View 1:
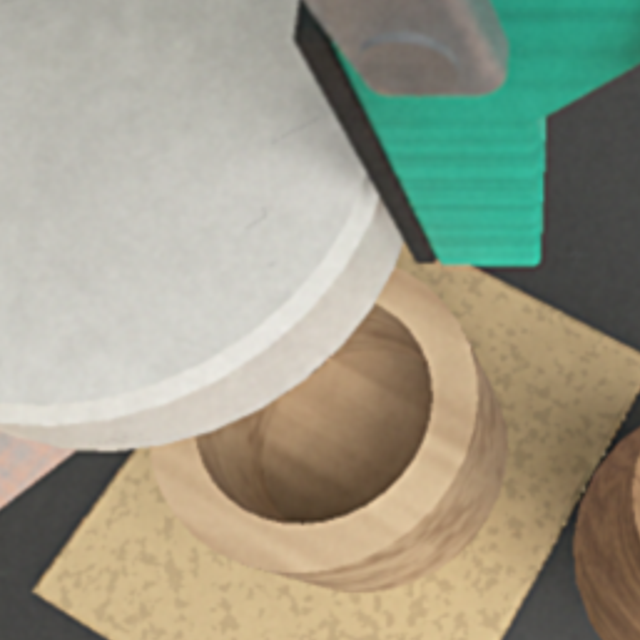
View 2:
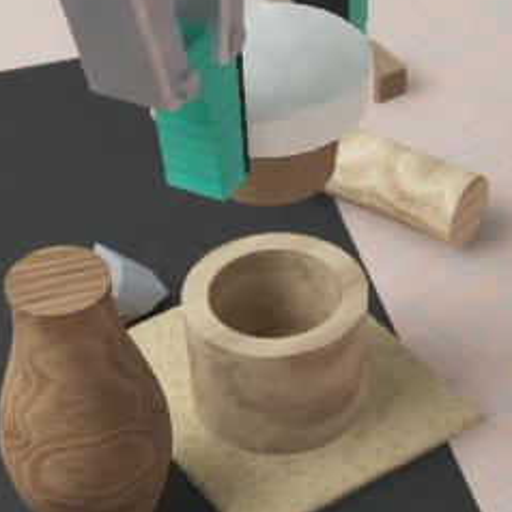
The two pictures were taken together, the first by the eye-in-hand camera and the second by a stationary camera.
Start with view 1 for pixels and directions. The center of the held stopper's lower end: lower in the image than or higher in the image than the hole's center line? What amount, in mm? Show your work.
Leading end at [234, 272], hole at [314, 404]
Gap along the axis ≈ 36.7 mm
Pushed straight in, it lands at [345, 381]
Its miss has a component of 22.3 px toward the top of the picture
Scale that way ≈ 7.91 px/mm
Offset = 22.3 / 7.91 = 2.8 mm
So: 2.8 mm higher
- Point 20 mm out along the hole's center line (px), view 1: [256, 356]
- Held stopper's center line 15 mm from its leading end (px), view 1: [162, 200]
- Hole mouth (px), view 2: [274, 292]
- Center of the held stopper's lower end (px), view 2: [271, 166]
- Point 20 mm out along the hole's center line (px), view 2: [270, 219]
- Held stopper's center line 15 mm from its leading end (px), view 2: [267, 101]
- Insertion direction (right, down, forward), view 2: [0.05, 0.71, 0.70]
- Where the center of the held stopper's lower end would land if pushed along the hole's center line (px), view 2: [278, 305]
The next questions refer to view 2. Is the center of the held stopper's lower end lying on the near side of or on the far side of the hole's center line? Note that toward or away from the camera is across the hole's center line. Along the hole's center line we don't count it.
Near side
